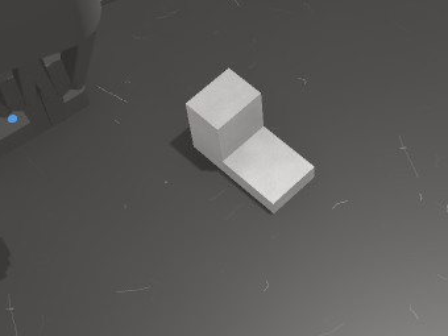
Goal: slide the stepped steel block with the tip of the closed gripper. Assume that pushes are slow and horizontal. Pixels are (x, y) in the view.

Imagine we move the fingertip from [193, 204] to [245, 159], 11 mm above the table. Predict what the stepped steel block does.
It slides, and turns counterclockwise by about 25° (seen from above).
